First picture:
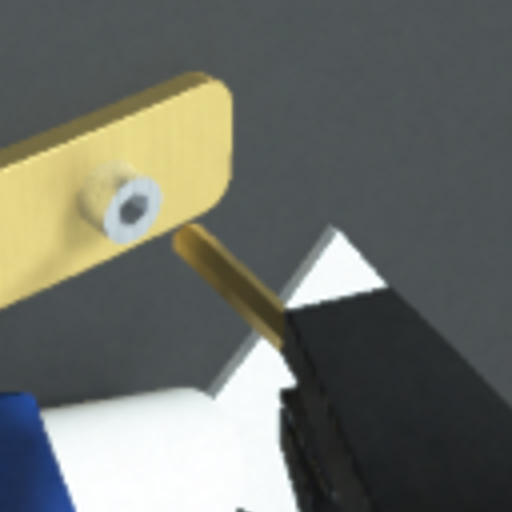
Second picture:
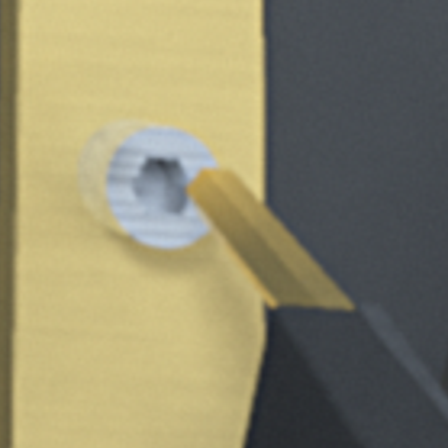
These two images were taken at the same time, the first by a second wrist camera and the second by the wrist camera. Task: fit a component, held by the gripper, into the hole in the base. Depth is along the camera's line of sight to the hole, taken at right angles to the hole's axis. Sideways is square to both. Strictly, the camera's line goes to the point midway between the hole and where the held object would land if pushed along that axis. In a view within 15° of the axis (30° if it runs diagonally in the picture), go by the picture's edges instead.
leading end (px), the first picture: (187, 236)
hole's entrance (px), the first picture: (133, 211)
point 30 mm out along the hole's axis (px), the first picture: (265, 300)
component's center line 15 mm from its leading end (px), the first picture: (232, 280)
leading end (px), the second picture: (213, 191)
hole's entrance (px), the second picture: (164, 187)
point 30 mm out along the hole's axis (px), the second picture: (328, 240)
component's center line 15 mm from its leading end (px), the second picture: (273, 262)
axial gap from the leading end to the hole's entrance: 12 mm
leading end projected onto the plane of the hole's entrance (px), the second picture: (158, 173)
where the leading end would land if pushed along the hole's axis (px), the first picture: (139, 204)

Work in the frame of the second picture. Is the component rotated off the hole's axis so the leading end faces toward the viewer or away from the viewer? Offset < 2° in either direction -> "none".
away

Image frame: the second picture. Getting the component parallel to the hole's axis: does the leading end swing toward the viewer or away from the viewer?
toward

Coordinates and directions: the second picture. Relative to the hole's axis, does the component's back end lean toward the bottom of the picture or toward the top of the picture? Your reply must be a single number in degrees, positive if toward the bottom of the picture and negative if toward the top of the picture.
16

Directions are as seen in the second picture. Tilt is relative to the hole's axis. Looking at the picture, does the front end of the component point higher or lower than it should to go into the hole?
higher
